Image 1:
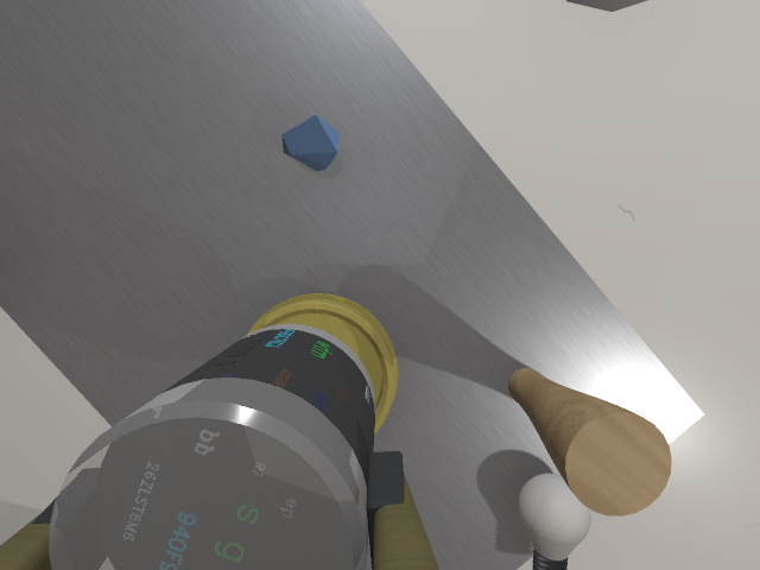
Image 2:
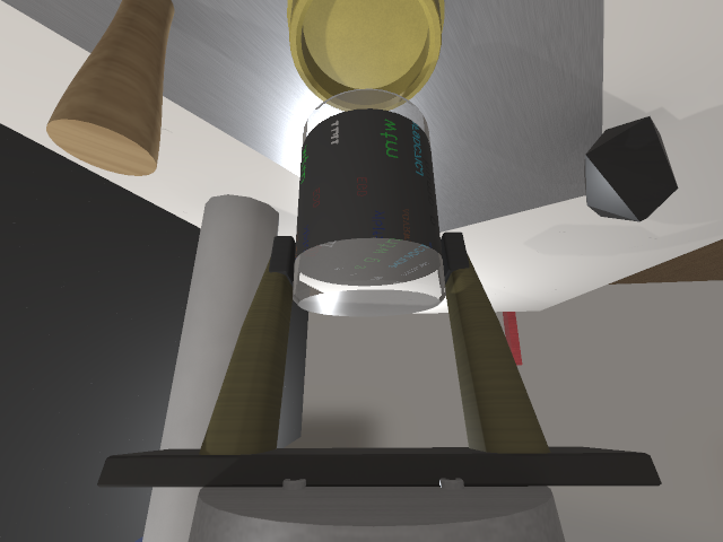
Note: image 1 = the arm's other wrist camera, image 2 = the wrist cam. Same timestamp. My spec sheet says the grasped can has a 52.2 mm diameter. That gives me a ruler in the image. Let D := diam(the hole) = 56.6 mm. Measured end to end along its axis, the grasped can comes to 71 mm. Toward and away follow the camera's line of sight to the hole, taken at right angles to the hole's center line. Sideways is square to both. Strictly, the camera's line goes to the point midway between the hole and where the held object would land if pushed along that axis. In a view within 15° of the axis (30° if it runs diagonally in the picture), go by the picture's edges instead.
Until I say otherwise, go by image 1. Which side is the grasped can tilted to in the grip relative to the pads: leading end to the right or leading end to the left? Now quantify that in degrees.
0 degrees
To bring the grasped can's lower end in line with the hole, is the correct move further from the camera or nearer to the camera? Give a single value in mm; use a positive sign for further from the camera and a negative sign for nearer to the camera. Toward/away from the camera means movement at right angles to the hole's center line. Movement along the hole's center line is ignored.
3.9
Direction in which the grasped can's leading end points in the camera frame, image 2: [-0.01, -0.95, 0.31]
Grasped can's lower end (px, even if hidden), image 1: [292, 404]
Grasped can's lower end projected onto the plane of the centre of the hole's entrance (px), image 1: [311, 371]
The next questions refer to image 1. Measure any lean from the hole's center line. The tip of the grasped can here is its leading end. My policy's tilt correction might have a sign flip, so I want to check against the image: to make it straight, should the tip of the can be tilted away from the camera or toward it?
The tip should be tilted away from the camera.
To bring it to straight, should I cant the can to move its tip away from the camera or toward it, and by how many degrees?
Tip away from the camera, 2°
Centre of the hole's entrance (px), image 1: [313, 383]
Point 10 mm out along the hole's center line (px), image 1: [309, 390]
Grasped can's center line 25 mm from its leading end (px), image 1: [273, 439]
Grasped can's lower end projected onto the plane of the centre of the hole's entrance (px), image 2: [366, 66]
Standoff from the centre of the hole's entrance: 41.4 mm
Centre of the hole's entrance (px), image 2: [365, 56]
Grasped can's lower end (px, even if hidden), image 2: [365, 141]
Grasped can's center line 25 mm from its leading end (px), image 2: [366, 192]
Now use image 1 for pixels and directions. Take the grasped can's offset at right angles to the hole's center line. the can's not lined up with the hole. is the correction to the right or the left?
to the right
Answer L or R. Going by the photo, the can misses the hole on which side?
L
